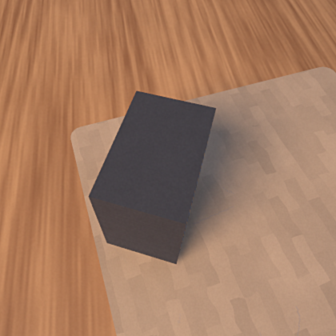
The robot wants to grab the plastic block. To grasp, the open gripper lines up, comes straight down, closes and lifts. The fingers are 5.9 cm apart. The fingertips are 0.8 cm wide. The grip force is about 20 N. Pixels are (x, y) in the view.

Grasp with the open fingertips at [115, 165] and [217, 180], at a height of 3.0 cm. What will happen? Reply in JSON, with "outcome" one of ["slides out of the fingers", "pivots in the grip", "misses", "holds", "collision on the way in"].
{"outcome": "holds"}
